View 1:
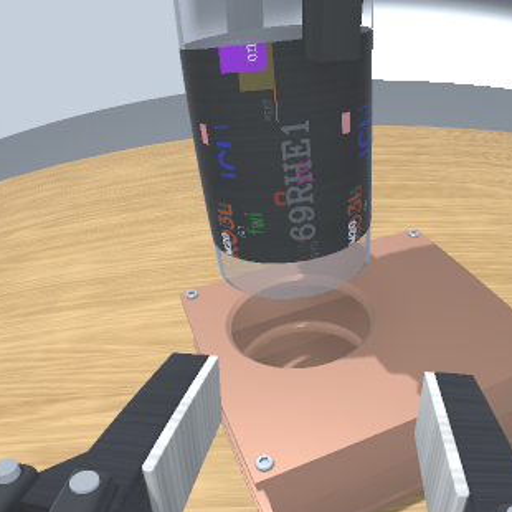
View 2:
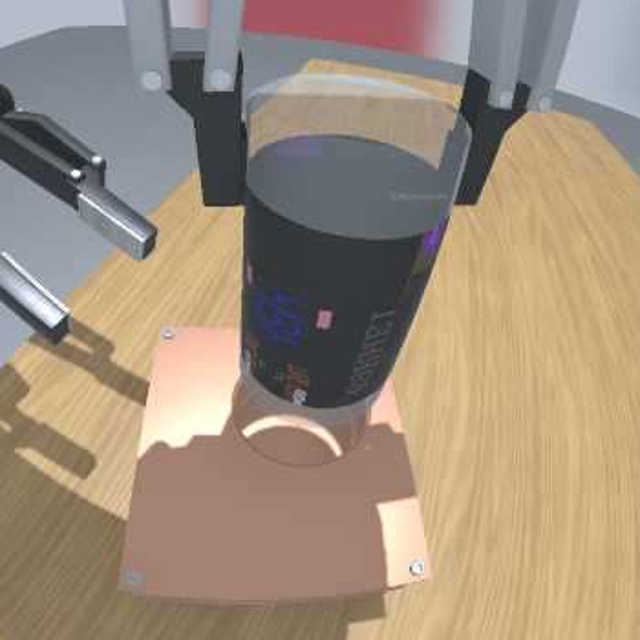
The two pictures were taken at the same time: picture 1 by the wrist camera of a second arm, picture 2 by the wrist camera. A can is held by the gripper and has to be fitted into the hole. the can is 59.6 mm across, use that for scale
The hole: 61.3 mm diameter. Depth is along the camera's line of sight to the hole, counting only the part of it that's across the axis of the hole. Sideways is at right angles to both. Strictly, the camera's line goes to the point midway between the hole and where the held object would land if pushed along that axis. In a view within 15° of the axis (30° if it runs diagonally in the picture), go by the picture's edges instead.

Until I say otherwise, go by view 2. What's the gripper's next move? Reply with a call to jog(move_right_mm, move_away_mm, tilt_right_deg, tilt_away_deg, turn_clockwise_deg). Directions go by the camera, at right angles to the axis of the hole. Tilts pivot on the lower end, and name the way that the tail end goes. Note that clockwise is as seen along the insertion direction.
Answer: jog(-0.1, -0.2, 1, -1, 0)
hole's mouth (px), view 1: x=300, y=315
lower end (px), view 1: x=294, y=256
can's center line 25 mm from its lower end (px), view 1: x=288, y=199
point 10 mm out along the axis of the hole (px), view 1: x=298, y=297
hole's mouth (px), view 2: x=302, y=403
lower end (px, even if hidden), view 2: x=313, y=366
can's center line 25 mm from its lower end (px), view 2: x=322, y=326
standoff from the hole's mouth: 29.9 mm
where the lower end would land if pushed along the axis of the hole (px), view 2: x=302, y=402
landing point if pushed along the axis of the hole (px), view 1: x=299, y=315
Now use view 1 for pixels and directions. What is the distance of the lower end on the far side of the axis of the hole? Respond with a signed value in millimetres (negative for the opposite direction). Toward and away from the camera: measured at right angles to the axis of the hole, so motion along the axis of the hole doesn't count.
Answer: +0.1
